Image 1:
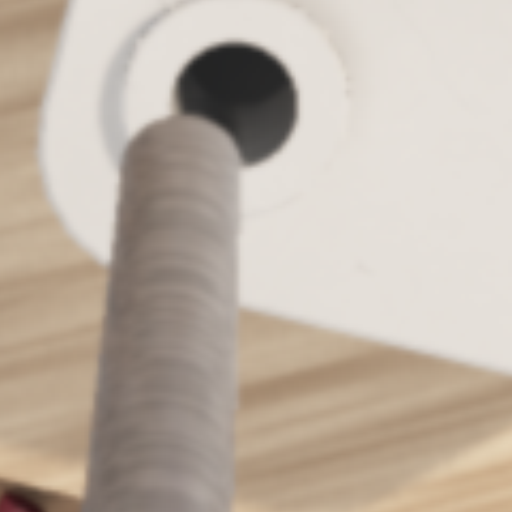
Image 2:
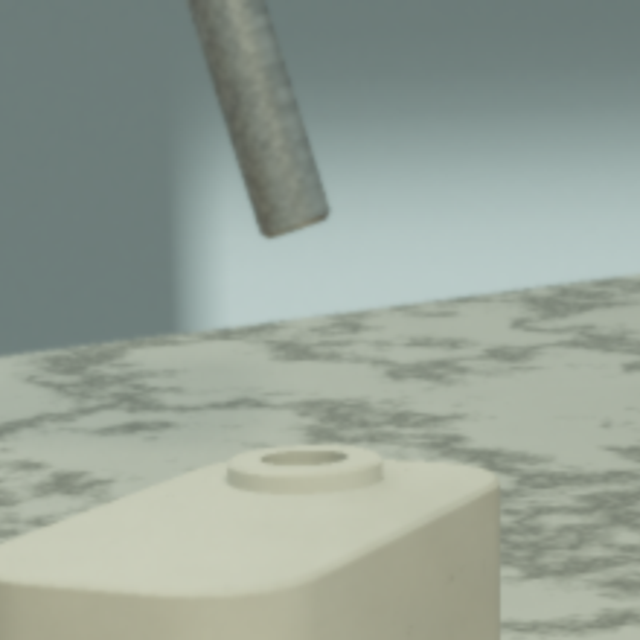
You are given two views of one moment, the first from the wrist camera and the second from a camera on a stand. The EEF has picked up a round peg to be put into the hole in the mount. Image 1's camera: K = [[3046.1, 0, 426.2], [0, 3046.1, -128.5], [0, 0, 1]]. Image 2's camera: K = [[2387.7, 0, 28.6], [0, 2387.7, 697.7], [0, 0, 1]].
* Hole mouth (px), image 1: (234, 105)
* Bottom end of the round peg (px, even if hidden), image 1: (181, 165)
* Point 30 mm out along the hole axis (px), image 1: (225, 169)
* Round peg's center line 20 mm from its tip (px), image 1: (171, 315)
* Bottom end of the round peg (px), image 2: (297, 229)
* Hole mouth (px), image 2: (304, 458)
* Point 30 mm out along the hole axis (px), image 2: (298, 164)
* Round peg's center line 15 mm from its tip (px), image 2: (253, 87)
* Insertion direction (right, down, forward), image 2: [0.05, 0.96, 0.27]
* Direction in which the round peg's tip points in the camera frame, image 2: [0.32, 0.93, 0.18]
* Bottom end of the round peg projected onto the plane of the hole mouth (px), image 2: (302, 453)
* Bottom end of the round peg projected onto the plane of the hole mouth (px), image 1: (193, 116)

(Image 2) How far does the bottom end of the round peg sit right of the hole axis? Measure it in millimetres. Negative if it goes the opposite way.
-0.2

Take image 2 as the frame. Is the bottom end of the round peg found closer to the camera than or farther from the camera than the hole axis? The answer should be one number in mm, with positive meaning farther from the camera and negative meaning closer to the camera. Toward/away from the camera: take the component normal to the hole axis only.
3.0

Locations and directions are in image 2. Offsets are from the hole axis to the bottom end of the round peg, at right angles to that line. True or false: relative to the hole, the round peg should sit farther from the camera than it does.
False

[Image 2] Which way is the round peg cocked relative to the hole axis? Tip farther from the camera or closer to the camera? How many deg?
3.0° closer
